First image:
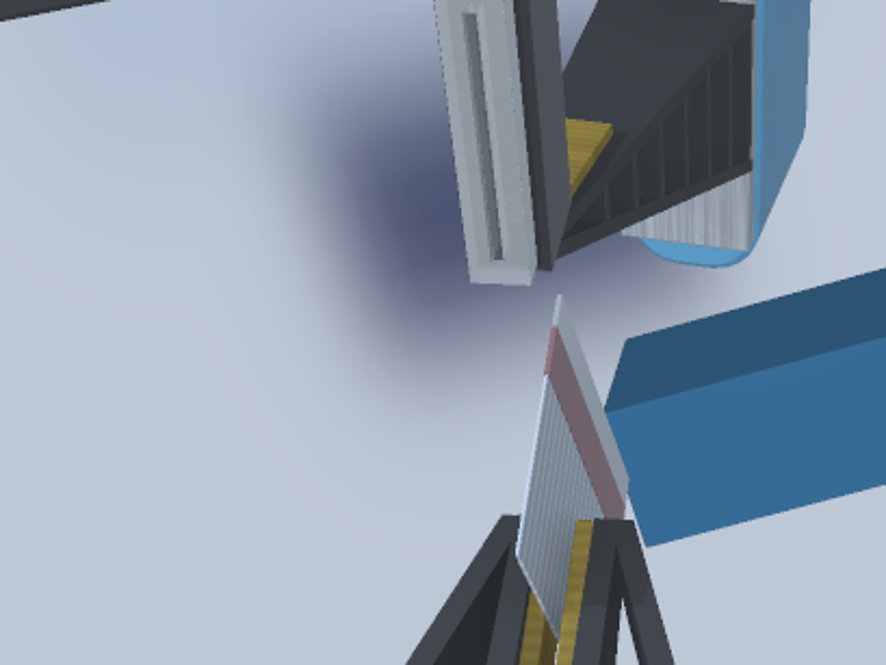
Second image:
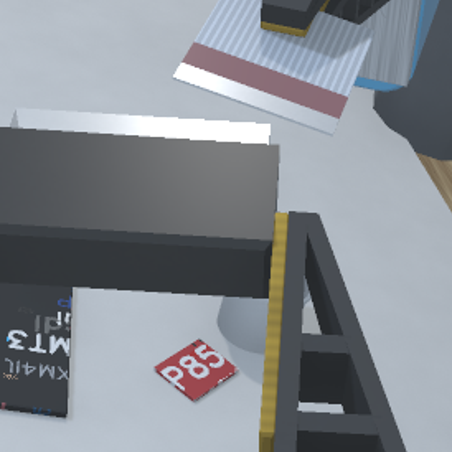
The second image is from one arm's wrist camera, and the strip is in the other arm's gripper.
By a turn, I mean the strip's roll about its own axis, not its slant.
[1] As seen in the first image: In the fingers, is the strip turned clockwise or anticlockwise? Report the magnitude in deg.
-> Anticlockwise, 10 degrees

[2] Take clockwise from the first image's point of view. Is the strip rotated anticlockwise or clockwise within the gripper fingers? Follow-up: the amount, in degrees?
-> Anticlockwise, 10 degrees
